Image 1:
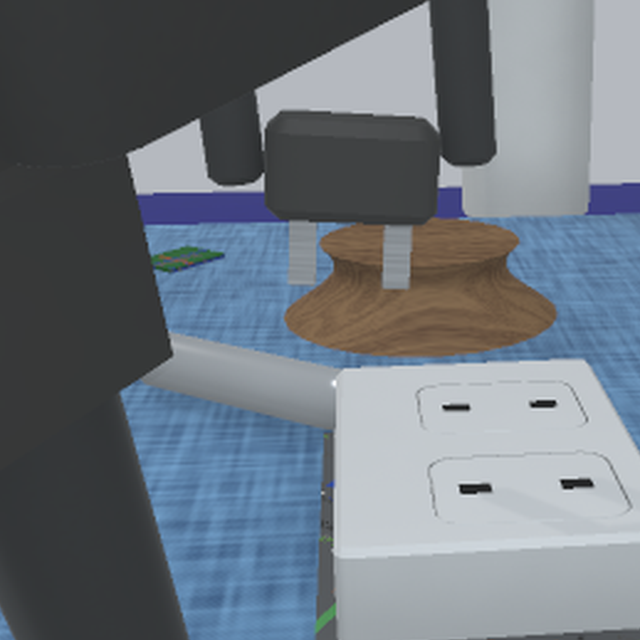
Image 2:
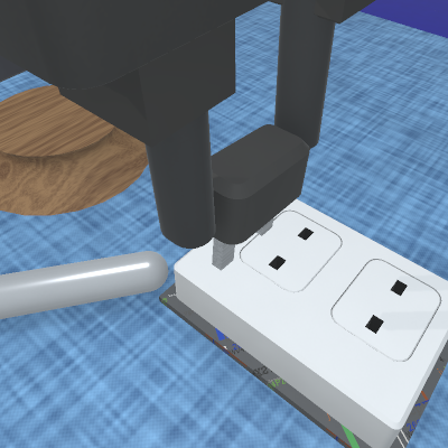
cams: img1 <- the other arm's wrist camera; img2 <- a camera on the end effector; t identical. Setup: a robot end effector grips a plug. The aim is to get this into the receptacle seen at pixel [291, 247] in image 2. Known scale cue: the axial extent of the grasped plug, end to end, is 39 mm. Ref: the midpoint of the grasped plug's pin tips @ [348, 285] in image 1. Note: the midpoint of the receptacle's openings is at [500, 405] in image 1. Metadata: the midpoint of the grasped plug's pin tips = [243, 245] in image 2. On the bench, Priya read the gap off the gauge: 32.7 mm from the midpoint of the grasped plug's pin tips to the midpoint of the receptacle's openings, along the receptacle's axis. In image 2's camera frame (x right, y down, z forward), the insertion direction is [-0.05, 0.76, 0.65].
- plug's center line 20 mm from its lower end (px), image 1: [351, 202]
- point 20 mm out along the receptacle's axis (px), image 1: [500, 330]
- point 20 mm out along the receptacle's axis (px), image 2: [297, 215]
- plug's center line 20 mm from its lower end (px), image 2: [248, 201]
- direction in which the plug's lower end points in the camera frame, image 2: [-0.09, 0.80, 0.60]
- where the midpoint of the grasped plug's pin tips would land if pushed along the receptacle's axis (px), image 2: [240, 301]
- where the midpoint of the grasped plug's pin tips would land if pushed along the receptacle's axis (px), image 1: [354, 412]

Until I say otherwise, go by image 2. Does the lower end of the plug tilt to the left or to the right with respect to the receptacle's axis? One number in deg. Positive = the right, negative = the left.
-2

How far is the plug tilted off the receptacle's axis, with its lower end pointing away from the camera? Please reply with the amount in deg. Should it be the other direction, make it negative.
-4

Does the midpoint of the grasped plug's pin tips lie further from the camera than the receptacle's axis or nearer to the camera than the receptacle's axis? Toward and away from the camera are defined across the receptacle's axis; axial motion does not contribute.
nearer

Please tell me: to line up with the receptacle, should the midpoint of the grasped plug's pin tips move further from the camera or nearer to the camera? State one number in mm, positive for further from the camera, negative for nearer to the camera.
31.2
